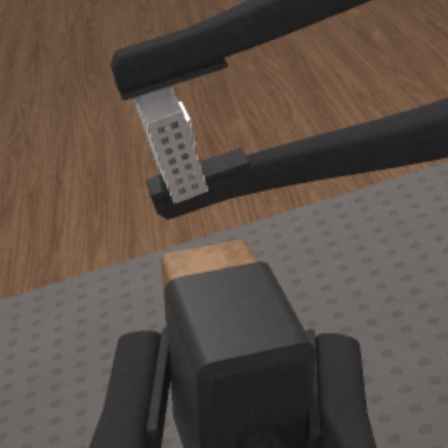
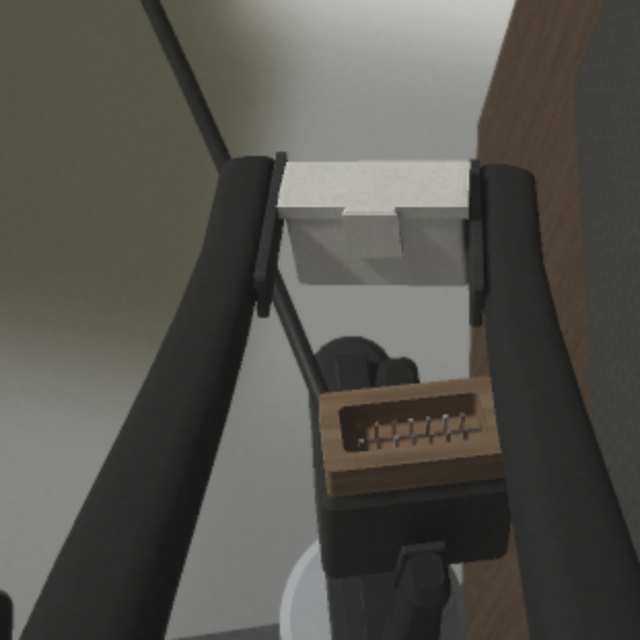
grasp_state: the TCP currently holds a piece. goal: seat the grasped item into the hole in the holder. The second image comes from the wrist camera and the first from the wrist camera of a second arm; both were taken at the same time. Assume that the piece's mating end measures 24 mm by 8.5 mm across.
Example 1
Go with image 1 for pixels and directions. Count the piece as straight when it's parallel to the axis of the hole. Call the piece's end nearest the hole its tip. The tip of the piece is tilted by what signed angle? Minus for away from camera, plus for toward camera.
-6°

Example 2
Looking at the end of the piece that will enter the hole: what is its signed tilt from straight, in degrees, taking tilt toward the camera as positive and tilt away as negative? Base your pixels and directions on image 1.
-6°

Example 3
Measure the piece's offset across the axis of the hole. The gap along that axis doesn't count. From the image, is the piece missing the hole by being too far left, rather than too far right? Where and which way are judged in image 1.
No

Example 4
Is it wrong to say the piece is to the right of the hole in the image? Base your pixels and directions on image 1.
No

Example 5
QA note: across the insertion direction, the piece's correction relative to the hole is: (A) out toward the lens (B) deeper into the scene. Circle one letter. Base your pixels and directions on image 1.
B
